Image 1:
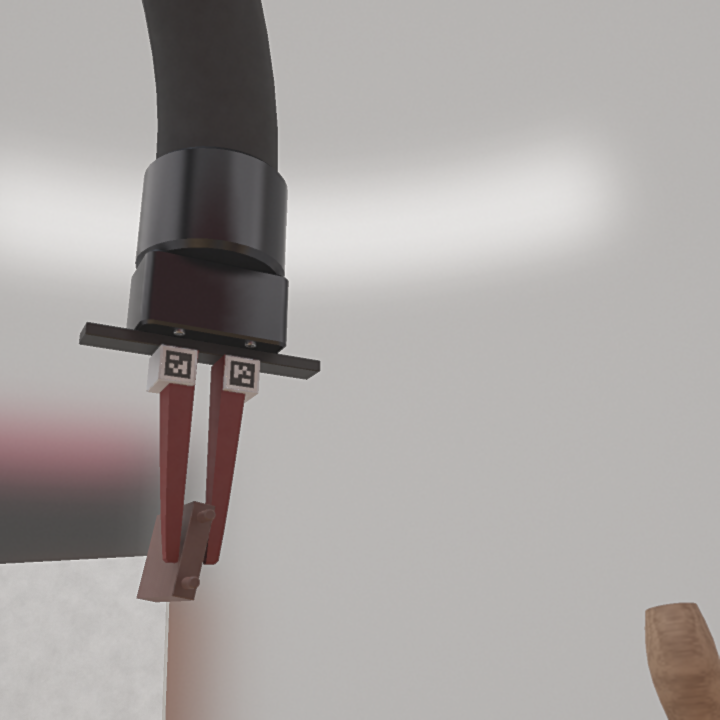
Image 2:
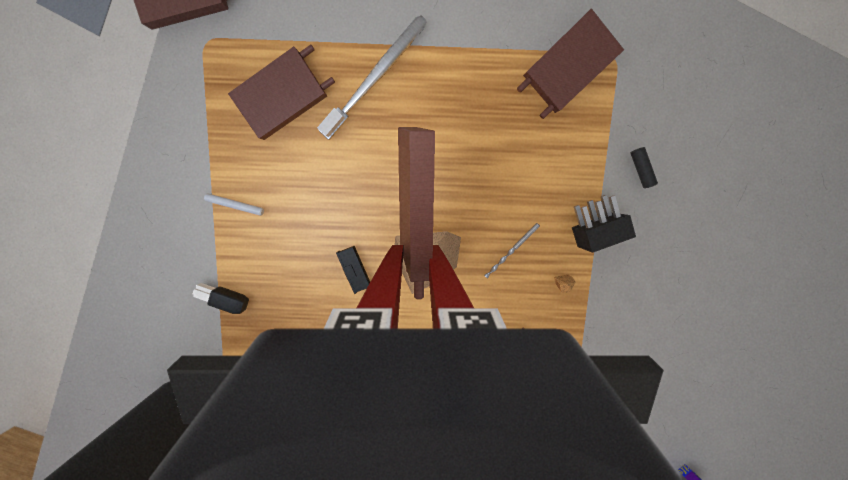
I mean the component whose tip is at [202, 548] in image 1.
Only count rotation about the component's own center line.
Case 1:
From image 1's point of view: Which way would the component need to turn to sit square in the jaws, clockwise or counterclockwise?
counterclockwise
